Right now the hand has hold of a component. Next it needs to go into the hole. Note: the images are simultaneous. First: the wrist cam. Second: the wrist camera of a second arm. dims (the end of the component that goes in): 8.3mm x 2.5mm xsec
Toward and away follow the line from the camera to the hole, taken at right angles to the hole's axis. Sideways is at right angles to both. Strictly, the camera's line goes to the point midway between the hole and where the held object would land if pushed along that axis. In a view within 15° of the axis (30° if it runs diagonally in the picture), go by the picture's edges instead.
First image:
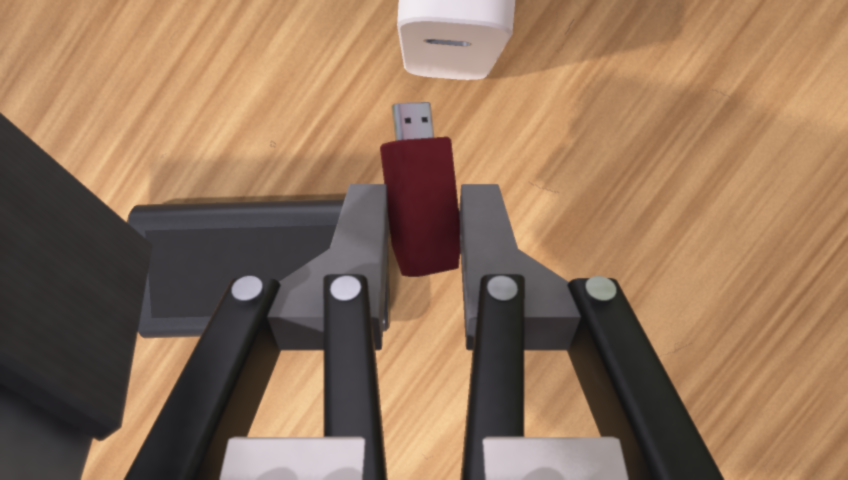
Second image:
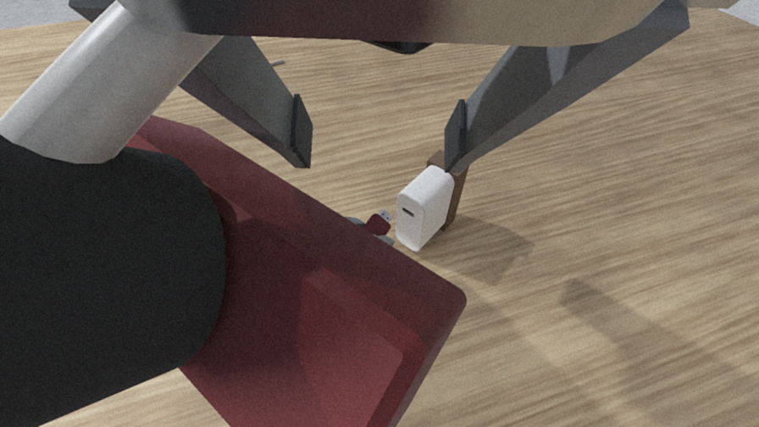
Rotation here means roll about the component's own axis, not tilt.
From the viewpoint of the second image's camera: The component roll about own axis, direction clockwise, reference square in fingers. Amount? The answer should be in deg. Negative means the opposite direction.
30
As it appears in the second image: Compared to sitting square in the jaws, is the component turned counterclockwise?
no
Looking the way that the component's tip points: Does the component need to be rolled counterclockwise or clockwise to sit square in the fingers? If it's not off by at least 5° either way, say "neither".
counterclockwise
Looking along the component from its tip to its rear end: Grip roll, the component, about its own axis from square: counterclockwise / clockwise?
counterclockwise
